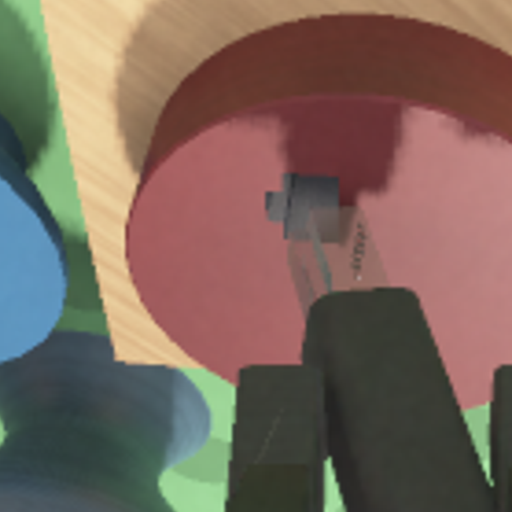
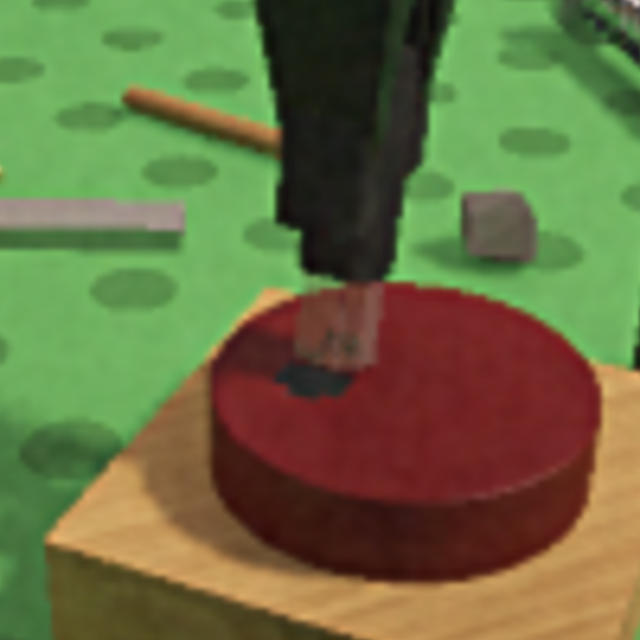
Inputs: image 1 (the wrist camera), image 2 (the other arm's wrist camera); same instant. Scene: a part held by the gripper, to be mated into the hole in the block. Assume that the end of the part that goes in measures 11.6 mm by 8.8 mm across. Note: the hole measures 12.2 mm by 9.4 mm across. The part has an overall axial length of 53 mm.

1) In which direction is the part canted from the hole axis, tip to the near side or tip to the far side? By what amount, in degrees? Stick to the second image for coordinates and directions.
near side, 18°
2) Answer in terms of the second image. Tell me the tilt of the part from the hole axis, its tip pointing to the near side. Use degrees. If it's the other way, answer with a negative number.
+18
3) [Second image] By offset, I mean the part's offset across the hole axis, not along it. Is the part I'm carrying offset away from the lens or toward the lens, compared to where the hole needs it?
It's offset away from the lens.
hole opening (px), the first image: (310, 209)
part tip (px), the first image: (329, 239)
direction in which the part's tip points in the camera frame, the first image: [-0.28, -0.69, 0.67]
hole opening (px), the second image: (313, 379)
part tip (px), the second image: (333, 360)
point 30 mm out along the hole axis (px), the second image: (318, 221)
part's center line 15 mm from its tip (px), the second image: (344, 273)
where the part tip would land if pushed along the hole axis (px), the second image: (332, 374)
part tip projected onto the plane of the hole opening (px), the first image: (331, 223)
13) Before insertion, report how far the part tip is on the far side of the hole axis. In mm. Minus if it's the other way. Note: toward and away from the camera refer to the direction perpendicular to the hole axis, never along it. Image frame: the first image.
+2.0
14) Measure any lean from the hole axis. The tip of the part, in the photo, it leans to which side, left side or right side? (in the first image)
left
